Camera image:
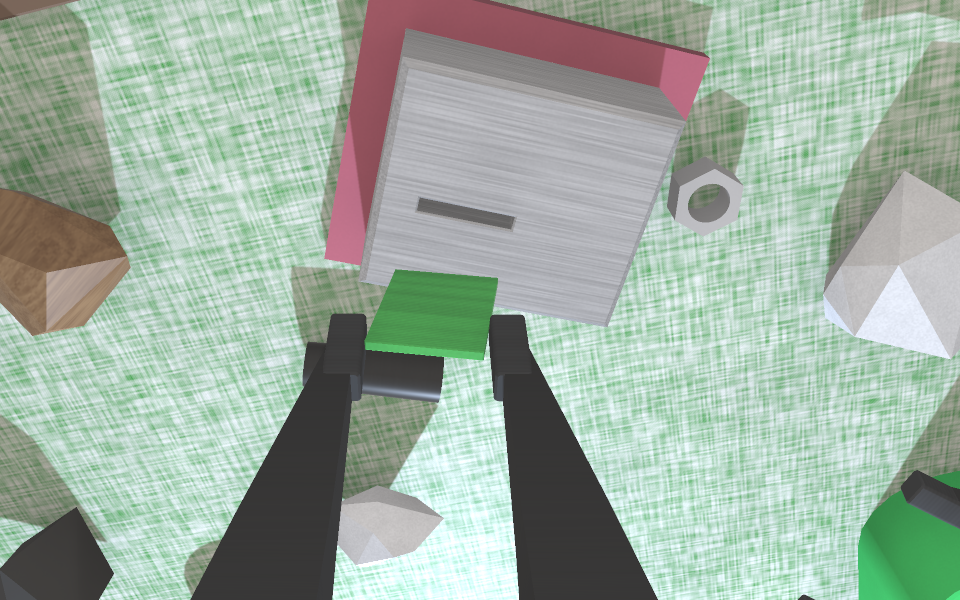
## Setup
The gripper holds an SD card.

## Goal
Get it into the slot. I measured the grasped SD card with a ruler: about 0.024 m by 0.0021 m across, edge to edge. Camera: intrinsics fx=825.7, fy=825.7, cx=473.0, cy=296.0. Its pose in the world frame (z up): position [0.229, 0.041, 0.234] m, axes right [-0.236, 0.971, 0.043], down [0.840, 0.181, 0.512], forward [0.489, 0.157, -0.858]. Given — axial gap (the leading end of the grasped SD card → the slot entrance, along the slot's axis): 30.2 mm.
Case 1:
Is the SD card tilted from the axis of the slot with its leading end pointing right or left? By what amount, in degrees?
right, 9°
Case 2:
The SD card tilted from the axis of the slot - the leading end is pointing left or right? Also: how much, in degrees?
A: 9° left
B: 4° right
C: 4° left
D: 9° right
D
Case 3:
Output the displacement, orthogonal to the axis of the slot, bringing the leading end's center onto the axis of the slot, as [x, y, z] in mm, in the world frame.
[-3.0, 5.1, 0.0]
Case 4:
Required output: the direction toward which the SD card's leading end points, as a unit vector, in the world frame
[0.00, 0.16, -0.99]
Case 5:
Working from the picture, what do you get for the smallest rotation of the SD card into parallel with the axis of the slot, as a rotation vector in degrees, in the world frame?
[-9, 0, 0]
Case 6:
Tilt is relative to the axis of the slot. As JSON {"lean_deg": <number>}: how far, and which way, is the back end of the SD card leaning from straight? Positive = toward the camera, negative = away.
{"lean_deg": 2}
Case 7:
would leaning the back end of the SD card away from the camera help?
yes
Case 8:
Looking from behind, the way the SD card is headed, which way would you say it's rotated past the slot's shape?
Counterclockwise.
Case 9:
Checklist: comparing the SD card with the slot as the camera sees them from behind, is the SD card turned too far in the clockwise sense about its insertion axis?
No
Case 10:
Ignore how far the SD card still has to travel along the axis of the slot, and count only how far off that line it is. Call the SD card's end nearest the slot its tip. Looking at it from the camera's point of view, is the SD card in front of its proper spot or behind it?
behind
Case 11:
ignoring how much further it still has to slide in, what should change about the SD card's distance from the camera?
make it closer
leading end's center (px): (446,277)
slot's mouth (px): (466,214)
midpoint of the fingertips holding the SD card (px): (428,327)
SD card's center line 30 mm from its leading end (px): (425,345)
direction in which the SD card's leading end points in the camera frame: [0.11, -0.48, 0.87]
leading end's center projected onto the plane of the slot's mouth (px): (444,220)
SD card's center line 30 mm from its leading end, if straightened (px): (448,350)
